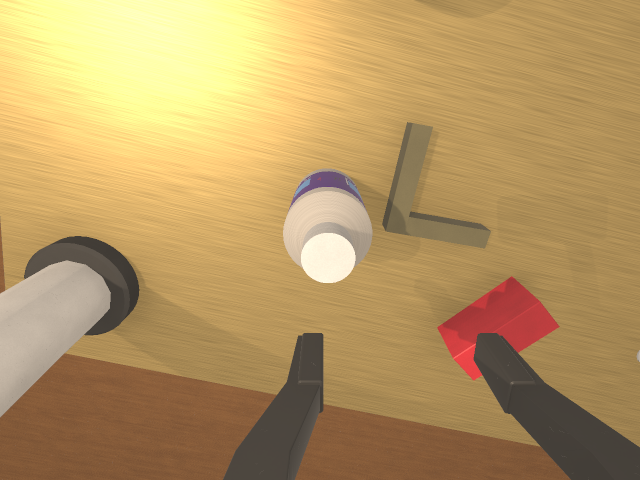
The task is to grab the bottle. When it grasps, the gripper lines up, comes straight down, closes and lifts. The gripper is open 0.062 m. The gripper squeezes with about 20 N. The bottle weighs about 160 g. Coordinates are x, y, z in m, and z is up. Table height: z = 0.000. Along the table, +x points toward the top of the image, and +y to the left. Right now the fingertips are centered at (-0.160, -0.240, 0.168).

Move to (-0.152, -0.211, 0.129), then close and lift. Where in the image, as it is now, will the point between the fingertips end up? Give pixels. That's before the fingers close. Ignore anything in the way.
(327, 286)

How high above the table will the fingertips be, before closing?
0.129 m

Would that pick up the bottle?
No
